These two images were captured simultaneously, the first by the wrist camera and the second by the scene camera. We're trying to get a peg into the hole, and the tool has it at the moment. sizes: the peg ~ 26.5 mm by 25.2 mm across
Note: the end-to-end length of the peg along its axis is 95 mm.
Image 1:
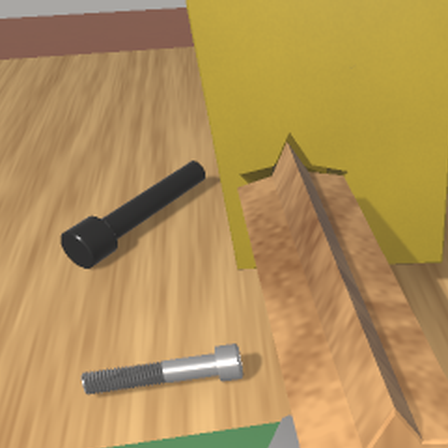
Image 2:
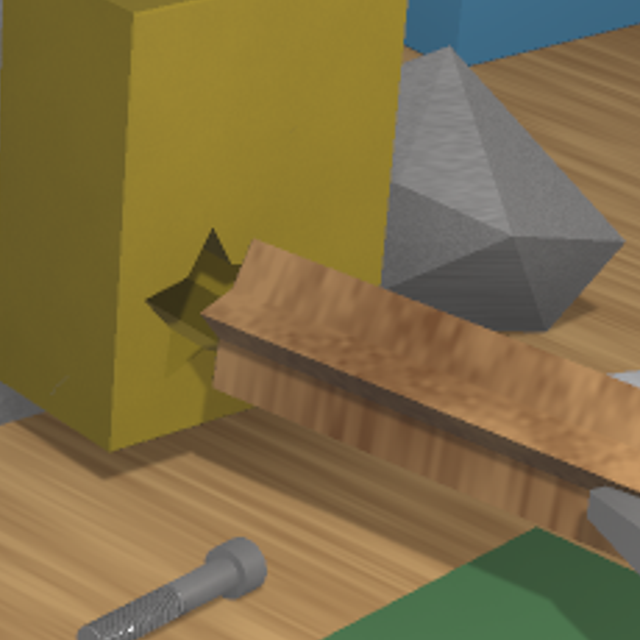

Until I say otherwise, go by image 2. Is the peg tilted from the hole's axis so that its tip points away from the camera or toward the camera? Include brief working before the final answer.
If it were straight, the peg would be seen about 47° from end-on
It's seen about 57° from end-on
Its rear end leans 57 - 47 = 10° away from the camera, so its tip points toward the camera
Answer: Toward
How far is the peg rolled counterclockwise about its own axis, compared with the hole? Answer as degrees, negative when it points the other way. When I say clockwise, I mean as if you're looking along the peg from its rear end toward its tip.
0
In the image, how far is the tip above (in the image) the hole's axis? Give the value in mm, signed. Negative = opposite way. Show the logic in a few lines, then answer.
Tip at (245, 312), hole at (207, 306)
Gap along the axis ≈ 10.1 mm
Pushed straight in, it lands at (208, 291)
Its miss has a component of 13.3 px up in the image
Scale that way ≈ 5.83 px/mm
Offset = 13.3 / 5.83 = 2.3 mm
Answer: 2.3
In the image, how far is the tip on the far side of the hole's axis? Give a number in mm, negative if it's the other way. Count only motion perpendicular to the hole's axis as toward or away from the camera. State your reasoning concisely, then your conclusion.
Image 2: tip at (245, 312), hole at (207, 306)
Image 1: tip at (292, 197), hole at (295, 190)
Let g be the gap along the axis, d the offset away from image 2's camera, and s the offset downward in image 2
s ≈ -2.3 mm
In image 2 it looks 6.1 mm out along the axis: 0.72 g + 0.69 d = 6.1
In image 1 it looks -0.6 mm across the axis (right is positive): 0.91 d - 0.42 s = -0.6
Solving: g = 10.1 mm, d = -1.7 mm
Answer: -1.7
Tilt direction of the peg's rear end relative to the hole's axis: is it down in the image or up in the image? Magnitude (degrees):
7 degrees up
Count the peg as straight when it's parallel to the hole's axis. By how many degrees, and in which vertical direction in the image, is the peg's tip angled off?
7° down
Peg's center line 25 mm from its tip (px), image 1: (310, 247)
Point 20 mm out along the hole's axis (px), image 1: (292, 227)
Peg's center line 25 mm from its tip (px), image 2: (362, 359)
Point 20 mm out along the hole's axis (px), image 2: (281, 349)
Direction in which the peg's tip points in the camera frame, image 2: [-0.76, -0.36, 0.54]
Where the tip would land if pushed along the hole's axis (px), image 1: (294, 179)
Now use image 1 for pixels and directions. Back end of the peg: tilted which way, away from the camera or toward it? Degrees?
Toward the camera, 2°
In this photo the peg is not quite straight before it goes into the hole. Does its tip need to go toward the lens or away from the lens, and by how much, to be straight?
Toward the lens, 2°
